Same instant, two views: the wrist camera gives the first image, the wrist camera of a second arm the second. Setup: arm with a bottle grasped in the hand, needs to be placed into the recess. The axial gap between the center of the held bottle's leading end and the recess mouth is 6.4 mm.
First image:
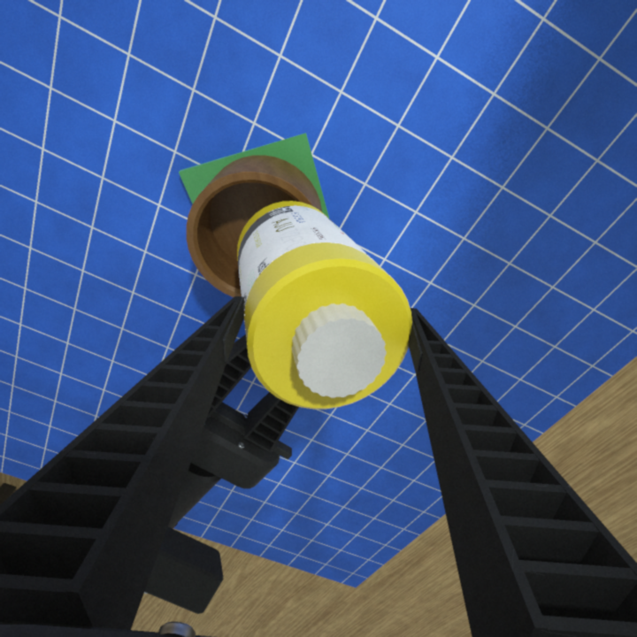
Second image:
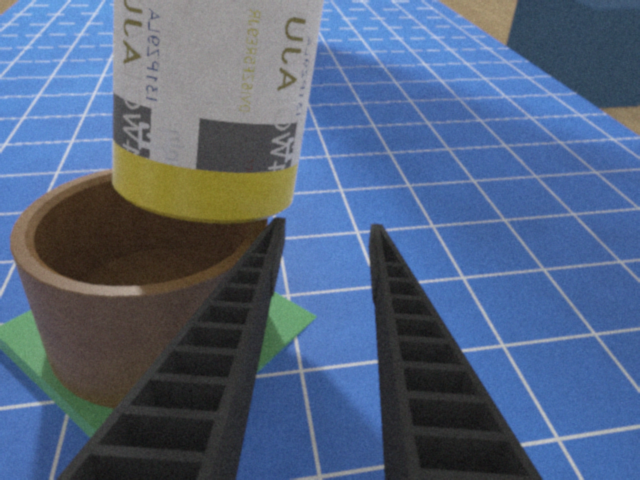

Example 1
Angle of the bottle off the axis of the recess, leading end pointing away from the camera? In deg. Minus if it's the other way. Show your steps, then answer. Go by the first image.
Leading end at (289, 252)
50 mm back along its center line: (303, 281)
If it were straight, that would be at (284, 291)
The difference has a component of 12.8 px closer to the camera
At about 1.79 px/mm, that's 12.8 / 1.79 = 7.2 mm
Its tail end leans asin(7.2 / 50) = 8° that way, so its leading end points farther from the camera
Answer: 8

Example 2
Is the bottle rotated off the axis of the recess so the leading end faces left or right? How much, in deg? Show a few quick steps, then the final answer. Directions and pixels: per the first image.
Leading end at (289, 252)
50 mm back along its center line: (303, 281)
If it were straight, that would be at (284, 291)
The difference has a component of 16.3 px right
At about 2.0 px/mm, that's 16.3 / 2.0 = 8.2 mm
Its tail end leans asin(8.2 / 50) = 9° that way, so its leading end points left
Answer: left, 9°
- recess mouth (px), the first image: (255, 242)
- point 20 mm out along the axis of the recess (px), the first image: (251, 255)
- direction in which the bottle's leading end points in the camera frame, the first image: [-0.20, -0.43, 0.88]
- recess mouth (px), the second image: (147, 216)
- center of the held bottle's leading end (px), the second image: (206, 191)
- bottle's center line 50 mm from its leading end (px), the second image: (218, 43)
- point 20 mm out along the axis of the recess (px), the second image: (139, 164)
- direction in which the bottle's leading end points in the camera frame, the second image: [-0.17, 0.91, 0.39]
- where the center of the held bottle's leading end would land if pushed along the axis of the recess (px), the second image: (207, 206)
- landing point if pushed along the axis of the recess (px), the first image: (289, 248)

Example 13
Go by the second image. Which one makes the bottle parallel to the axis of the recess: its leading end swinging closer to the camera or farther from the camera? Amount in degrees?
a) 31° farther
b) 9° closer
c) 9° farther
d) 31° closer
c

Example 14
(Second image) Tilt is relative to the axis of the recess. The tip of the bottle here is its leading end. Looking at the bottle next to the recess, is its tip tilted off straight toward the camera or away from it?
Its tip is tilted off toward the camera.
